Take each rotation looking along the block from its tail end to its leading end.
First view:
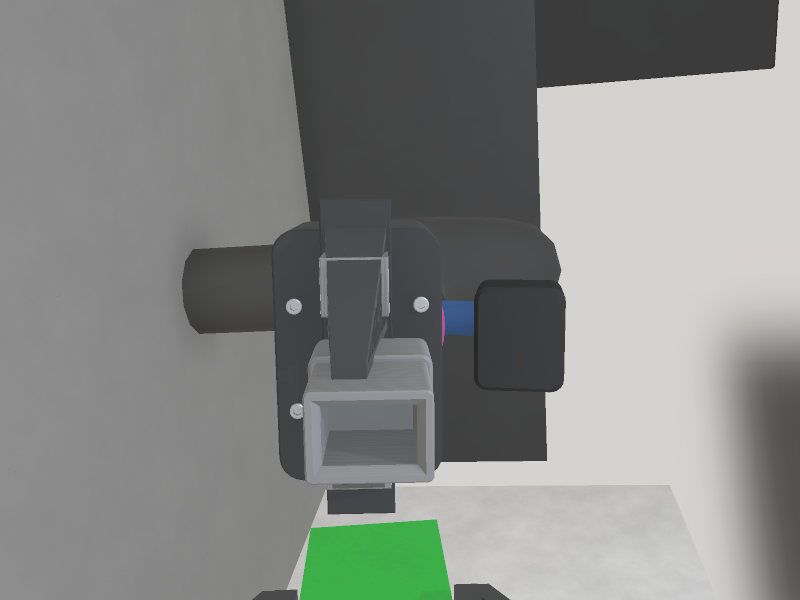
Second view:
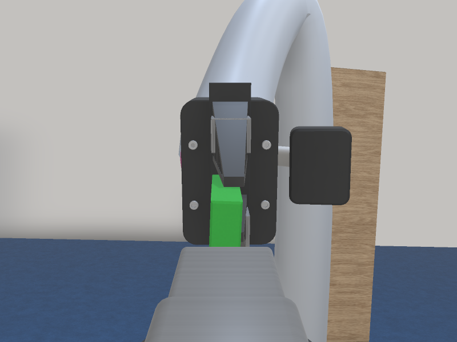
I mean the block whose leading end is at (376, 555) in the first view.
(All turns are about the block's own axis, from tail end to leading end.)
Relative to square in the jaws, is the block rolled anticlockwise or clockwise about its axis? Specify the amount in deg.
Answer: 2° anticlockwise
